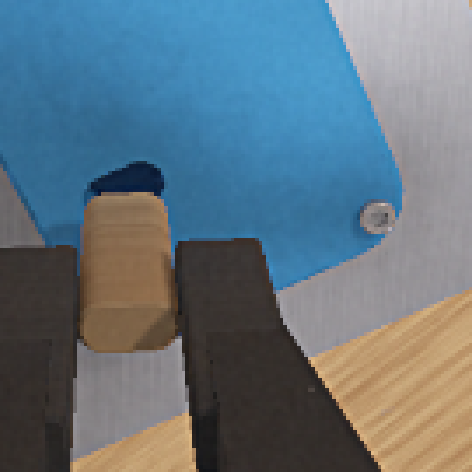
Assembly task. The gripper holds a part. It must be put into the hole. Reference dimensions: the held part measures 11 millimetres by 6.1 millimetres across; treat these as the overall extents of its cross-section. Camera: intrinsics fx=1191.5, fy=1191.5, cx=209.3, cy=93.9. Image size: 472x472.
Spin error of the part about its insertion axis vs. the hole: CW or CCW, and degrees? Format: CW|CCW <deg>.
CW 24

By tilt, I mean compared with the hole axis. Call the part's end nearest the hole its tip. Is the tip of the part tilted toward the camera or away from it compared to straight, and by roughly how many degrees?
Away from the camera, 3°
